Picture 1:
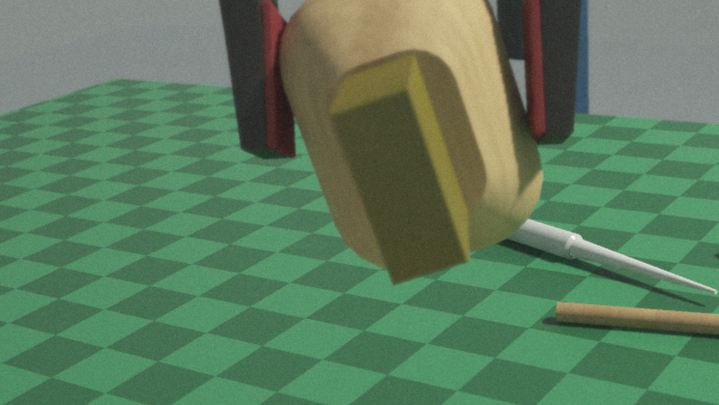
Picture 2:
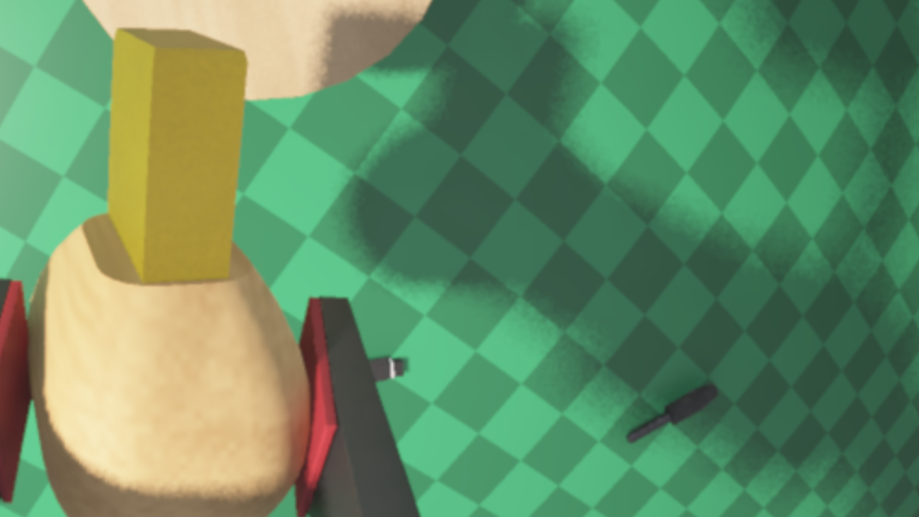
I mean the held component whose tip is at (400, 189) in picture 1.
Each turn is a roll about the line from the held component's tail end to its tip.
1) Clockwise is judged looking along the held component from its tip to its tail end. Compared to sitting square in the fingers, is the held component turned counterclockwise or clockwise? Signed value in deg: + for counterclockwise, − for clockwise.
16
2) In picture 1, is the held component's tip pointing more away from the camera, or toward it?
Toward
